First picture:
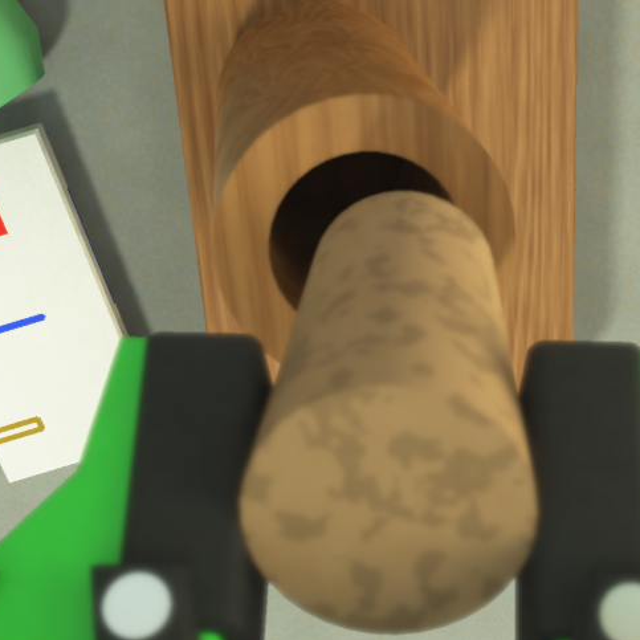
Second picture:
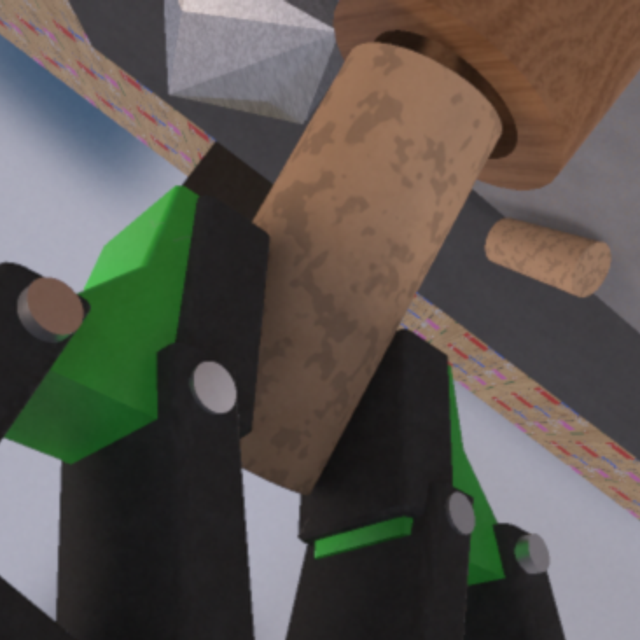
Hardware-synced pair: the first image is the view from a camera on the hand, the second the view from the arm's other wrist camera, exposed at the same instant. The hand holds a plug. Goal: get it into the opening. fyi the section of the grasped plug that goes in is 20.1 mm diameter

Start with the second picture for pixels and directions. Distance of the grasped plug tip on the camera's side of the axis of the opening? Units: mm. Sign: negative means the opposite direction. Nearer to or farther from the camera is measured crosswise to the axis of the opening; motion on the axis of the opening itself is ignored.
4

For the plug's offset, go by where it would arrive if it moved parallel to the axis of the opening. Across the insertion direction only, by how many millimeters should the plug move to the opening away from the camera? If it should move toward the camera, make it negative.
+4 mm

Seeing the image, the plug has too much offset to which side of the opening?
The left

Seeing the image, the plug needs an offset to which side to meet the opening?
The right

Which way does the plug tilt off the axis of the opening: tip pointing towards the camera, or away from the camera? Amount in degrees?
towards, 2 deg

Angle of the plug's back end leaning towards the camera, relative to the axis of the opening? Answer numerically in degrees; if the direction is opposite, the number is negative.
-2

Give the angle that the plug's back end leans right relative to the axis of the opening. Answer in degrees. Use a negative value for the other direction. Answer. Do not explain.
9

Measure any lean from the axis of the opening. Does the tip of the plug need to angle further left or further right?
Further right

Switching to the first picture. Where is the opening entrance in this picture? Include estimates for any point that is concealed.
(366, 247)

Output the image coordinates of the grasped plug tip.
(403, 278)

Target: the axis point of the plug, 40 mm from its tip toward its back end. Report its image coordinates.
(391, 480)

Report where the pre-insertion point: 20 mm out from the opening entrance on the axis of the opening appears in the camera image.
(389, 317)

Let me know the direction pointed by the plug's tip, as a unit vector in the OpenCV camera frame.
[0.01, -0.47, 0.88]

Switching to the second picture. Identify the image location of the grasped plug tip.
(423, 96)

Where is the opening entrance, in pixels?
(442, 98)

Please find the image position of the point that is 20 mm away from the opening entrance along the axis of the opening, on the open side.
(336, 234)

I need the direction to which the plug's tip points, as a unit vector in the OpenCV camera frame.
[0.48, -0.87, -0.07]

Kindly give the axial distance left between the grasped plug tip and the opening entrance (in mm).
3 mm

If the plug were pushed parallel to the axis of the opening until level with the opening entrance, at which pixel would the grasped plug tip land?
(439, 75)

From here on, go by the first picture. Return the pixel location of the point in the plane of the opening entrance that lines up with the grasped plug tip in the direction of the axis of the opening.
(400, 269)
